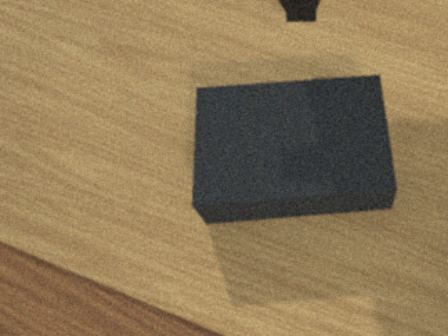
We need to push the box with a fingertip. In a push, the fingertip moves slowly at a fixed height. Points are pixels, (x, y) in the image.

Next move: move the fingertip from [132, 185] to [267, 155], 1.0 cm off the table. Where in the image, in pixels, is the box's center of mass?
[294, 148]

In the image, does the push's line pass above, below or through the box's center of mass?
Through it

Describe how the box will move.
It slides along with almost no turn.
